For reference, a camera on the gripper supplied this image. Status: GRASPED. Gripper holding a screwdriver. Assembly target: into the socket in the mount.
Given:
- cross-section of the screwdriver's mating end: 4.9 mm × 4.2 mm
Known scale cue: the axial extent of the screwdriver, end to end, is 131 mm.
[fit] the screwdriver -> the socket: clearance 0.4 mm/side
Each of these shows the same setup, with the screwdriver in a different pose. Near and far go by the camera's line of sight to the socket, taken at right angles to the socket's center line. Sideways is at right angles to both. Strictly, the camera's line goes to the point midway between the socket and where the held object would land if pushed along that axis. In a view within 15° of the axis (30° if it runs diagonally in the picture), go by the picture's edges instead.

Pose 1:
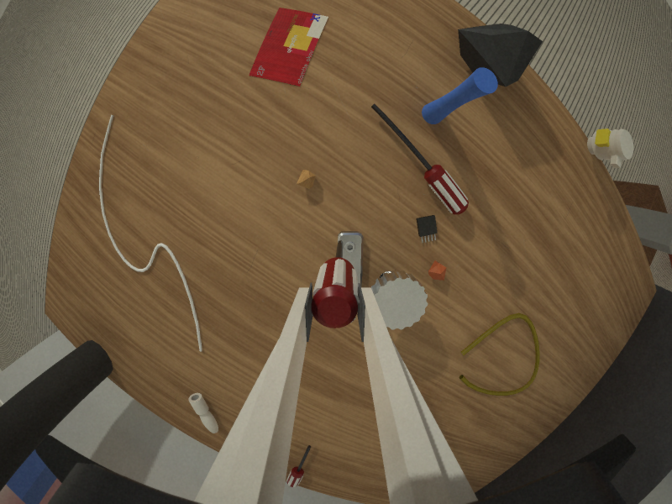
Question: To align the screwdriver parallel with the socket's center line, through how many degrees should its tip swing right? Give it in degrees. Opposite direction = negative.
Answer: -2.1
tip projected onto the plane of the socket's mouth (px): (340, 239)

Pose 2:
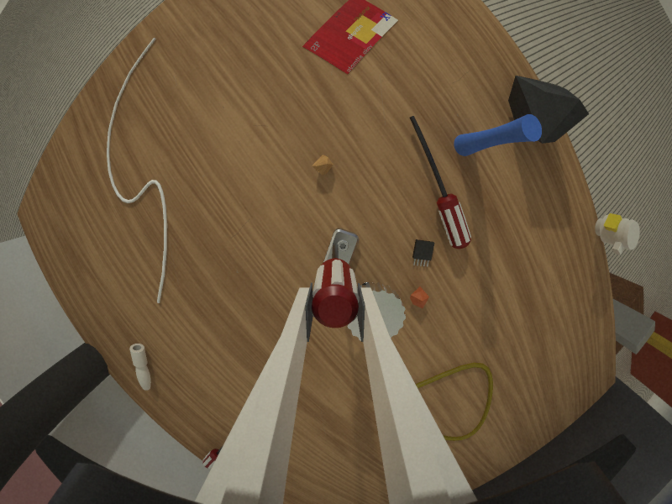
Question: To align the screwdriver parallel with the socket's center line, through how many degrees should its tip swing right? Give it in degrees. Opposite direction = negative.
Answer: 0.0
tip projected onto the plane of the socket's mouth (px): (335, 244)

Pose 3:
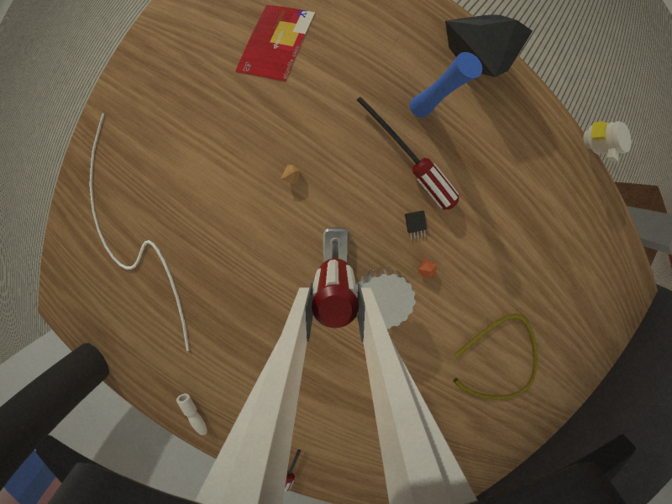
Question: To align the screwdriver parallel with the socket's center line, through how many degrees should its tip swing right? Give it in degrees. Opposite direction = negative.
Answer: 0.0
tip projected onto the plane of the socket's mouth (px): (335, 243)

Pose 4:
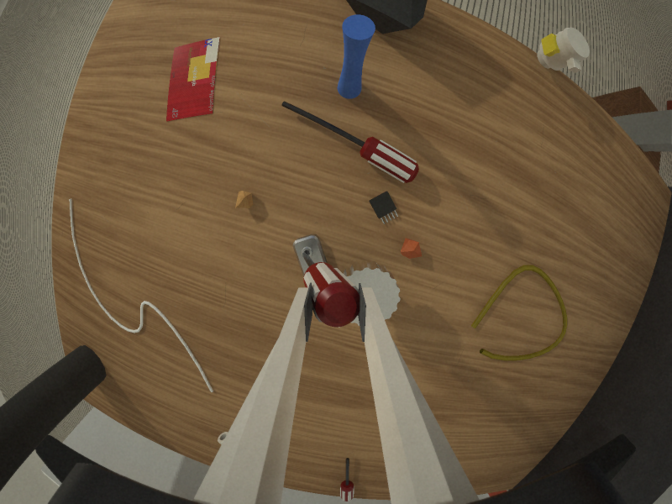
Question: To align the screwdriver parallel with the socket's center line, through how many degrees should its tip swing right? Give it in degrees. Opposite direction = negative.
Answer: 10.0
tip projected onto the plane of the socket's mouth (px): (304, 254)

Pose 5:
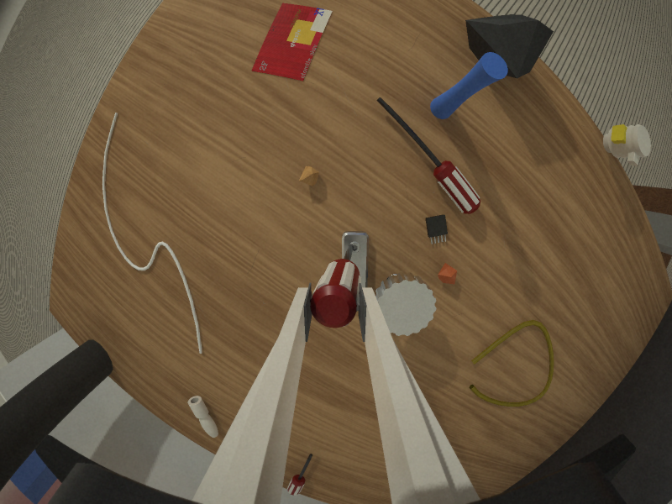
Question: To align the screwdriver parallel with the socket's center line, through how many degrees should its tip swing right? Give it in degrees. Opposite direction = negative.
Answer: -3.7
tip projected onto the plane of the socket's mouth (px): (350, 246)

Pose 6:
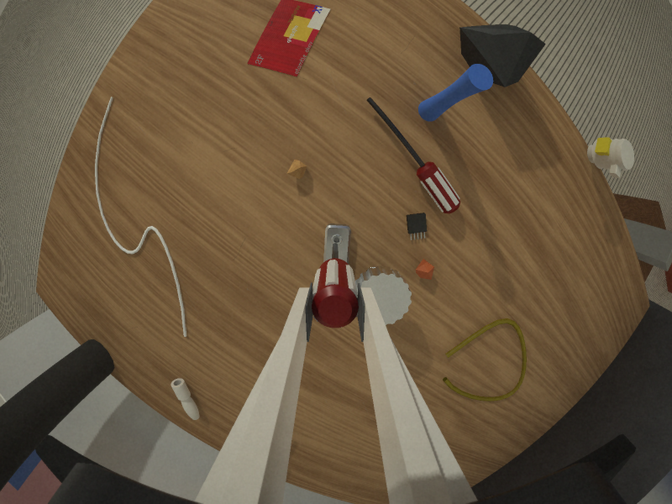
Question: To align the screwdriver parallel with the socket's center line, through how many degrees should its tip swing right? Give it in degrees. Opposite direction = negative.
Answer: 0.3
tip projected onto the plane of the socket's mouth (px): (335, 241)
